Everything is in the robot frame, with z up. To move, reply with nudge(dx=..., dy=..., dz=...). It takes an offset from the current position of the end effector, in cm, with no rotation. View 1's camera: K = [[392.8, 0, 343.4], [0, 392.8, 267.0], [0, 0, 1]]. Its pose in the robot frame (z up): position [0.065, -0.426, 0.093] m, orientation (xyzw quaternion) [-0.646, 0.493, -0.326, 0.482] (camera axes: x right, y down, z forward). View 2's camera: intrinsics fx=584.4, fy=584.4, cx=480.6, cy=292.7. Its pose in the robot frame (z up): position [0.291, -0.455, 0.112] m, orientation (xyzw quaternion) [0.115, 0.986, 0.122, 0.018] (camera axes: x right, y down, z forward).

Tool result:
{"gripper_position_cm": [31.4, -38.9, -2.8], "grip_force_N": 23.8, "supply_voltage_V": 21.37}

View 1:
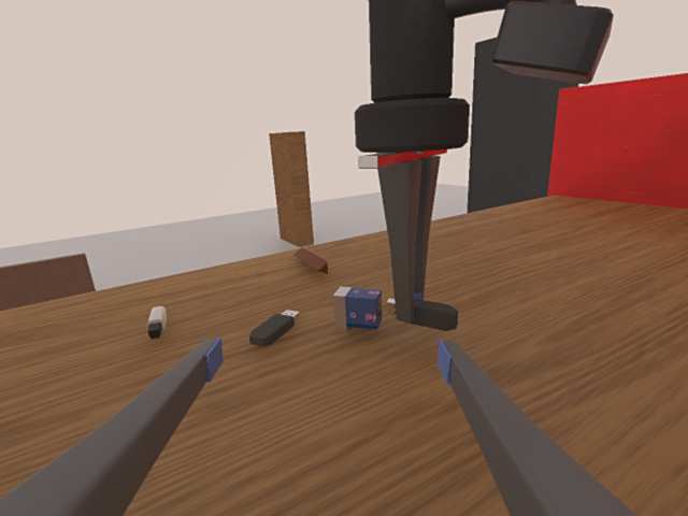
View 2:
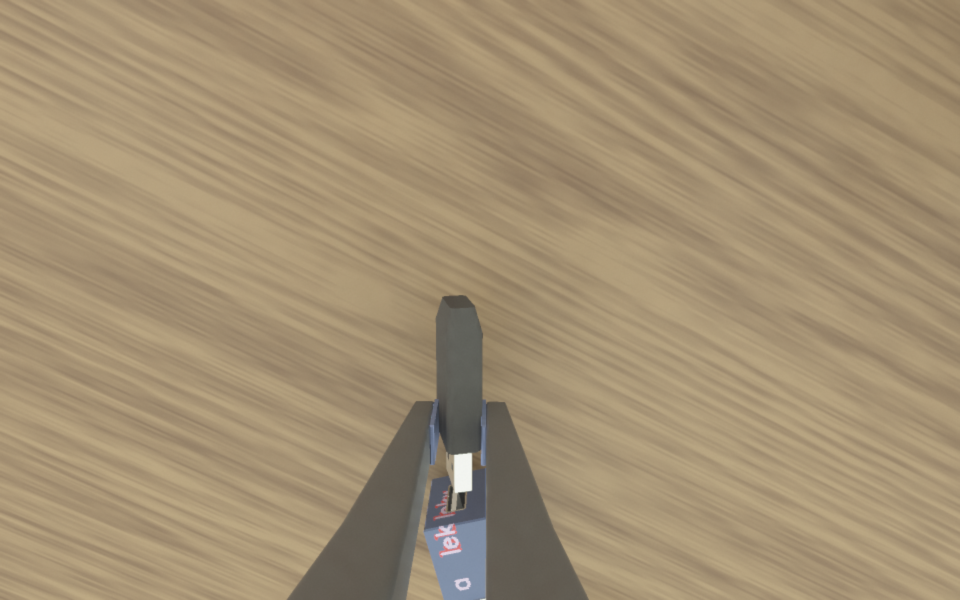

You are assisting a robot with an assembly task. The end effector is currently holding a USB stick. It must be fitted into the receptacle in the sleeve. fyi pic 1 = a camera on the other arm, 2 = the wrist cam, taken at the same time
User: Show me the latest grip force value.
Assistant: 23.8 N
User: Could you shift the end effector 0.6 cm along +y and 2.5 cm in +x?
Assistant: nudge(dx=2.5, dy=0.6, dz=0.0)
